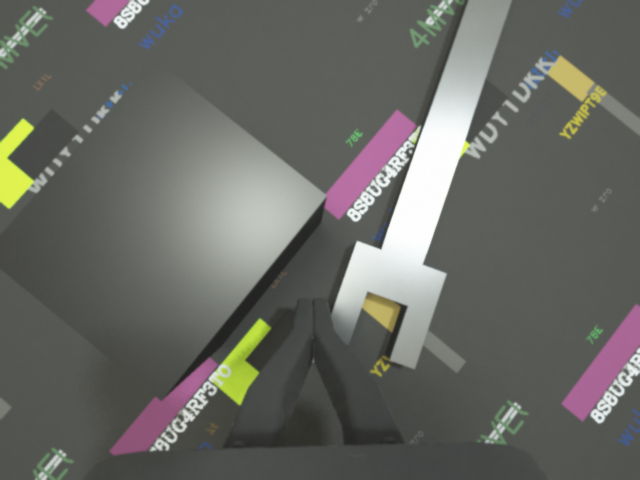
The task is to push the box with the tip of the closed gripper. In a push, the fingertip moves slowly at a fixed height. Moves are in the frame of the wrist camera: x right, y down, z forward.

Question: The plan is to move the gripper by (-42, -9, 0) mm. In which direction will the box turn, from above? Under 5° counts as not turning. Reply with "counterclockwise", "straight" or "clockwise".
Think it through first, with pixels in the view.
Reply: The push goes from (312, 313) to (227, 294).
In the view, it goes mostly left.
The center of mass is at (195, 234). Projected to the push's height, it's at (201, 236).
The push's line passes below the center of mass.
Pushing left, below the center of mass, turns it clockwise.
Answer: clockwise

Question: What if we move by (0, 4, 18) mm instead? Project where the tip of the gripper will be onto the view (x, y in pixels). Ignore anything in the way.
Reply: (313, 314)

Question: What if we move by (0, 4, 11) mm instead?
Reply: (313, 316)

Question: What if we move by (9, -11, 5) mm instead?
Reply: (330, 289)

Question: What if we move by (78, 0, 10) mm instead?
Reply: (463, 309)

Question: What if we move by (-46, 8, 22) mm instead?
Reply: (229, 319)

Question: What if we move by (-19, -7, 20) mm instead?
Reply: (278, 293)
